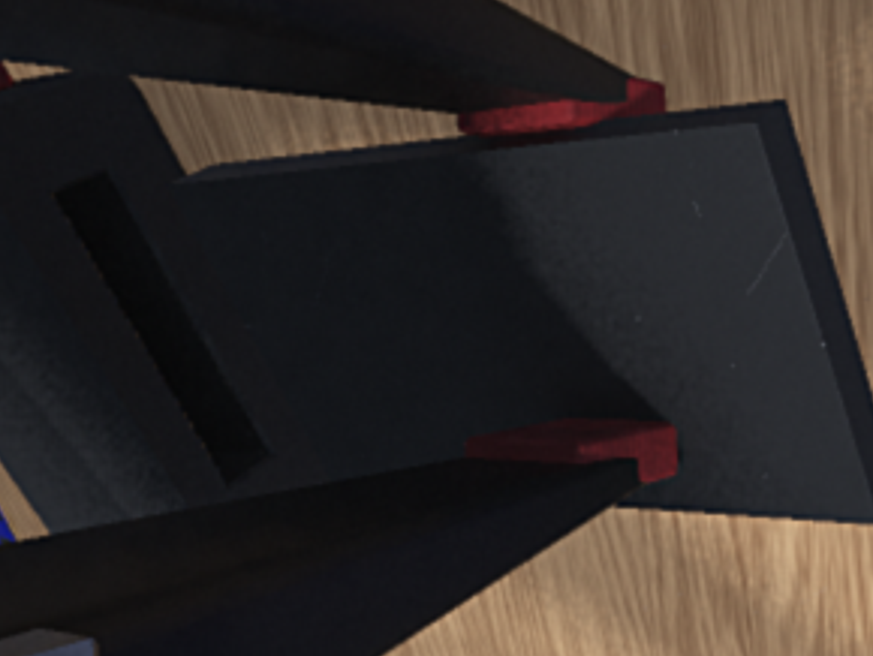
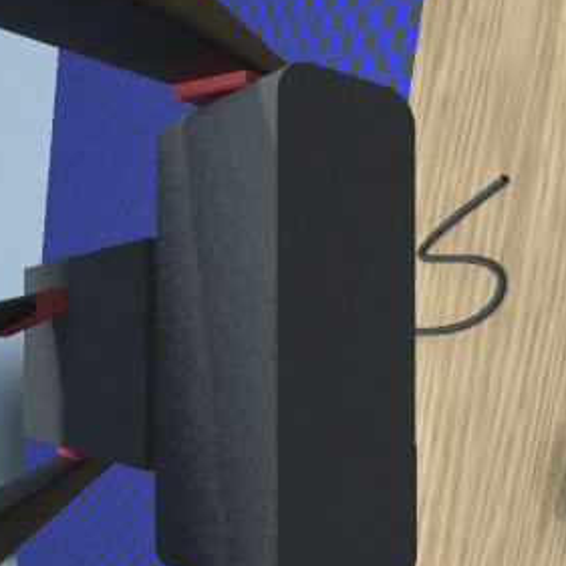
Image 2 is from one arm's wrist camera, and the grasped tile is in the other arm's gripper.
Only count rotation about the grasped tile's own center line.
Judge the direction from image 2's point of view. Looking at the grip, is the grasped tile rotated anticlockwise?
no
